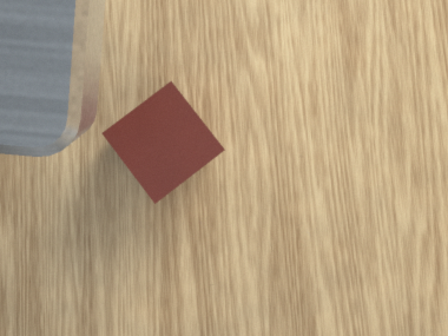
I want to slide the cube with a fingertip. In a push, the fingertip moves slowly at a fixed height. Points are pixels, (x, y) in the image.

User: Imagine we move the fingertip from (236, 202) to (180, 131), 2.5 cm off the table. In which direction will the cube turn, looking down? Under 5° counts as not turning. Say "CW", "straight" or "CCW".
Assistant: CCW

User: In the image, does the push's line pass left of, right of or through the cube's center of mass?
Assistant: Right of it

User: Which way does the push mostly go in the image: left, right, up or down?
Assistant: up
